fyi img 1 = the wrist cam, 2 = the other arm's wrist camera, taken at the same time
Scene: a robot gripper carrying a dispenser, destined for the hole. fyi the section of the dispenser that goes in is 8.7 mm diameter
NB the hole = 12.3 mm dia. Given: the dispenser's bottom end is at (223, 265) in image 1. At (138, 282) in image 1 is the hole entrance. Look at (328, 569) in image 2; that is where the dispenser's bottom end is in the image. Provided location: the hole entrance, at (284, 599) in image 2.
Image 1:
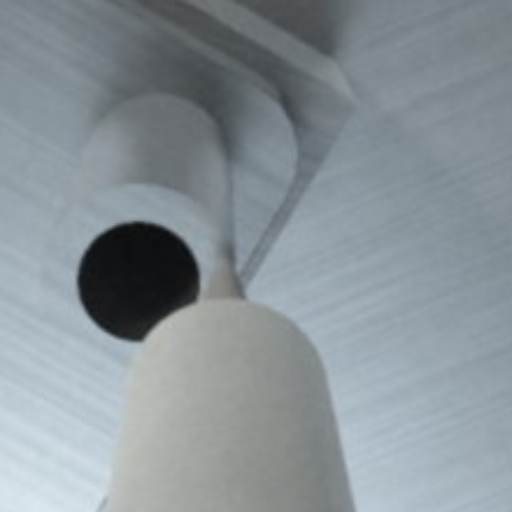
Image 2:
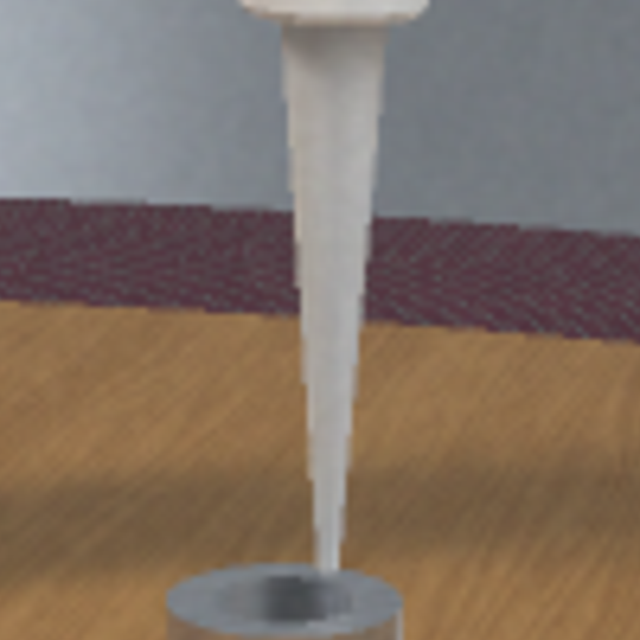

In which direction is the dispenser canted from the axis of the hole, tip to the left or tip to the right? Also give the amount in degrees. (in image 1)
0°

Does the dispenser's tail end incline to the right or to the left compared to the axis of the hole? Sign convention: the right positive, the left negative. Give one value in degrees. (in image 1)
0

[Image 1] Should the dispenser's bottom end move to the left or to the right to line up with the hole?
left

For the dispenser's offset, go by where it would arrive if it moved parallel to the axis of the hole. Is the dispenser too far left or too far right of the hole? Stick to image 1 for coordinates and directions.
right

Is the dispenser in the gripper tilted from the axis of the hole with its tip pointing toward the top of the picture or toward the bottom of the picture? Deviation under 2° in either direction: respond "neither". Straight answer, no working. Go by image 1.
neither

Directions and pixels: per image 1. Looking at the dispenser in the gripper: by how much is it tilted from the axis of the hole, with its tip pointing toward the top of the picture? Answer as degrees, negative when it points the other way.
0

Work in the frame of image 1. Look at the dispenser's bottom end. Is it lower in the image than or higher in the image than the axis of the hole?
higher
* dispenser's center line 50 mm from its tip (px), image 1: (227, 398)
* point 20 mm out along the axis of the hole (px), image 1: (130, 328)
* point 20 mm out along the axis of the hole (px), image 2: (286, 371)
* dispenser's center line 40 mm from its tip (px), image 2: (333, 116)
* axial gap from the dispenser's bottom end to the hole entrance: 0 mm
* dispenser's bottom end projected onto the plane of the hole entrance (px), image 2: (328, 571)
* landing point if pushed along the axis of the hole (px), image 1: (223, 265)
